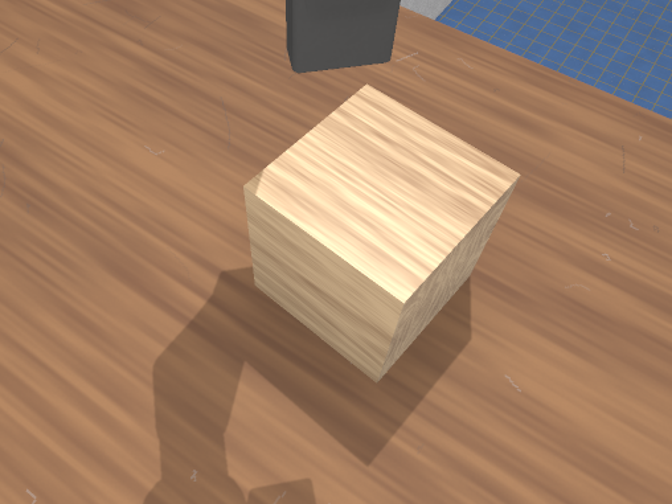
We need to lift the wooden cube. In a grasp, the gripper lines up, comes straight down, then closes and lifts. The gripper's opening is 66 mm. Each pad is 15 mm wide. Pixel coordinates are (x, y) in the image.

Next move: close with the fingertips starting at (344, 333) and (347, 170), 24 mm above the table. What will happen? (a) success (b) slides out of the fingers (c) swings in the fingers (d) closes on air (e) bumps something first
e
